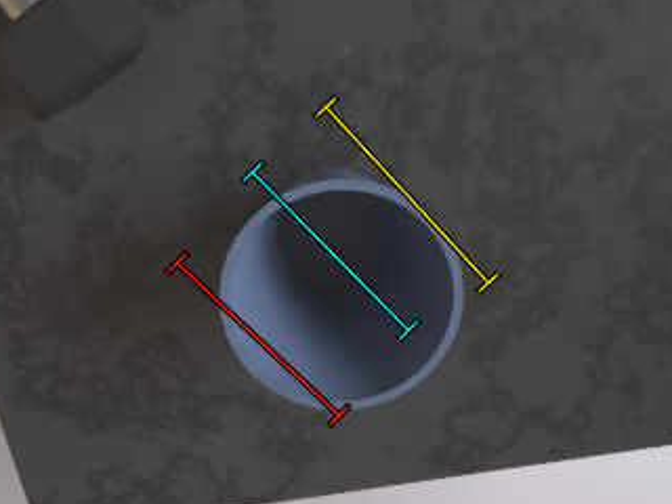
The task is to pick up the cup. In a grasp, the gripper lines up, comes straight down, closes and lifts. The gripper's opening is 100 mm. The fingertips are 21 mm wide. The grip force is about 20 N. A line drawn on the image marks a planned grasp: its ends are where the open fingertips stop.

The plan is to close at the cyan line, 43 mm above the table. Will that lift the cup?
Yes.
